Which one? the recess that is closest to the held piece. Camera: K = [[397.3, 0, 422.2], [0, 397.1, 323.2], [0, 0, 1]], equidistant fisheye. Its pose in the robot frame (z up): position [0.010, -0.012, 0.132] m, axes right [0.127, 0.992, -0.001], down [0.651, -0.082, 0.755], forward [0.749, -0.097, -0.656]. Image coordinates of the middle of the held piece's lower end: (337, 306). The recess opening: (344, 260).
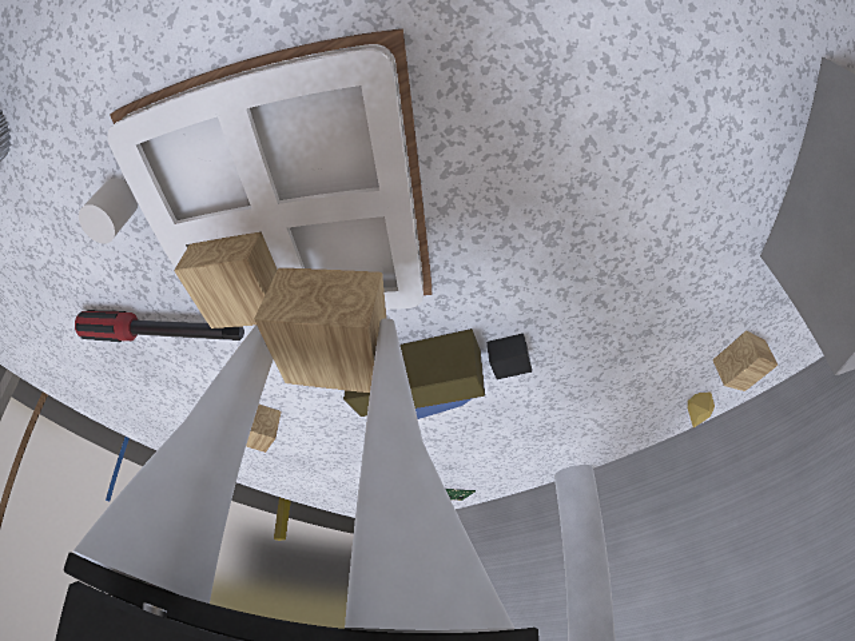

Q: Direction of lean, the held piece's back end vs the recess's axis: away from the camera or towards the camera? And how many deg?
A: Away, 2°
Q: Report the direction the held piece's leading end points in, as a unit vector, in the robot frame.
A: [0.00, 0.09, -1.00]
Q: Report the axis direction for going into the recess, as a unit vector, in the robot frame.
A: [0.00, 0.00, -1.00]
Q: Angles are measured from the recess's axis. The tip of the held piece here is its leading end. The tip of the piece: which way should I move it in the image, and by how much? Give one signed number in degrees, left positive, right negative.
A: 5°
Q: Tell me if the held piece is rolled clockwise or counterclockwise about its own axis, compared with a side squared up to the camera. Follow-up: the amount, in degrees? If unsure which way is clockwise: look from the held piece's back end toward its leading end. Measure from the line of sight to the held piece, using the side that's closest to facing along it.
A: Counterclockwise, 21°
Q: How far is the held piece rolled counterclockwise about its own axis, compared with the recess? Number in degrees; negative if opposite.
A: -5
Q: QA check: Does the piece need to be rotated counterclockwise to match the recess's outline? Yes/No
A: Yes
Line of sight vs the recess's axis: 41°
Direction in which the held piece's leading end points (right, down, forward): [0.09, -0.76, 0.65]
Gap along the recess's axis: 23 mm
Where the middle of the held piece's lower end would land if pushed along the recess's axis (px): (346, 262)
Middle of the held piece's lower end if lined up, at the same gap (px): (335, 304)
